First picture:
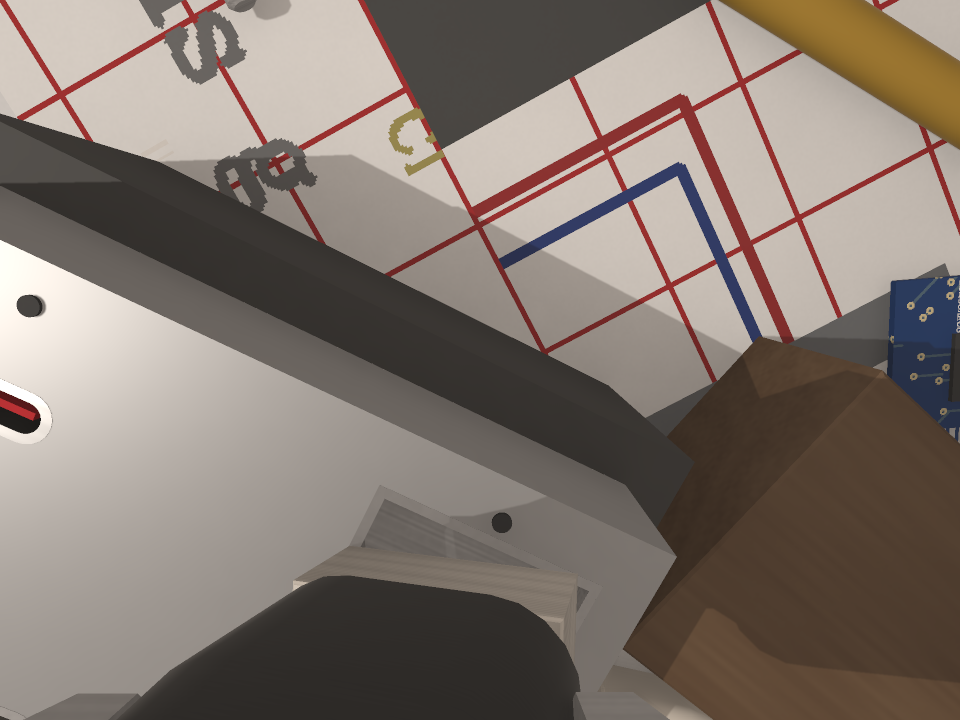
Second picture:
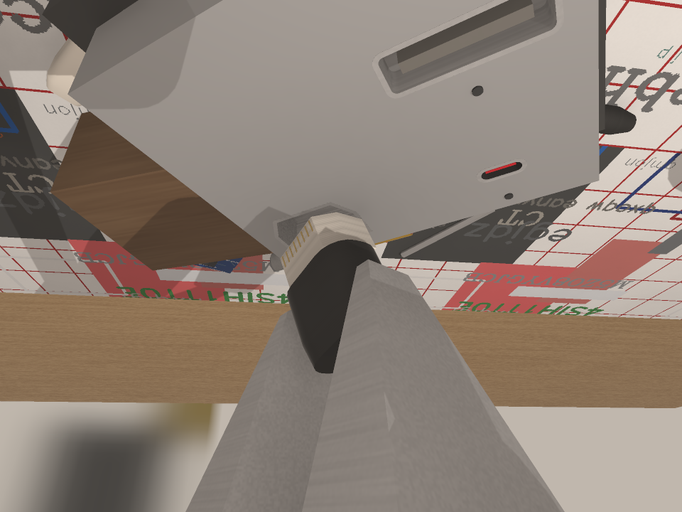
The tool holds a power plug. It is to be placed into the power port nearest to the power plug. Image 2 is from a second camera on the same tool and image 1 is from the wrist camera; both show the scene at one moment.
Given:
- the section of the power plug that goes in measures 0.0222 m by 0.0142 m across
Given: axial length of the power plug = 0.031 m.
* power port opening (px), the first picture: x=456, y=606
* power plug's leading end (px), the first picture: x=456, y=633
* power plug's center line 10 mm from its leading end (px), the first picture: x=418, y=687
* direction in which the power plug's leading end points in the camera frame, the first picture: [0.25, 0.01, 0.97]
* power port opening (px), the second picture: x=317, y=228
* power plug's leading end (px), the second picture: x=317, y=242
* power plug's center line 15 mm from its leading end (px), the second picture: x=335, y=287
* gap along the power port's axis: 4.5 mm
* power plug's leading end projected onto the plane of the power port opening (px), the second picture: x=317, y=228
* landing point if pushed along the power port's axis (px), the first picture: x=456, y=606

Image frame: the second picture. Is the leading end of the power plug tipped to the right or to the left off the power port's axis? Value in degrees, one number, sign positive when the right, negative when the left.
-17.7

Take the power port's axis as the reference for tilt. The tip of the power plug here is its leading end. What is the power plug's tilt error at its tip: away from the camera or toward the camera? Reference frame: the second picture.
The tip is off by 8.6° away from the camera.

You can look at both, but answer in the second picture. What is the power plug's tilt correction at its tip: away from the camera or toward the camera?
The tip needs 8.6° toward the camera.

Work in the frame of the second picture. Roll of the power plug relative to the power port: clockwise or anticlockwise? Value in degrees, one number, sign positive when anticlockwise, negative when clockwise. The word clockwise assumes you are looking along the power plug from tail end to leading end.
25.6

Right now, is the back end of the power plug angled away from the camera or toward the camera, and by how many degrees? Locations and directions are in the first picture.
Toward the camera, 10.4 degrees

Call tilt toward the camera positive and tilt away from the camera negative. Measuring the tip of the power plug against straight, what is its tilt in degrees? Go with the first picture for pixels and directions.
-10.4°
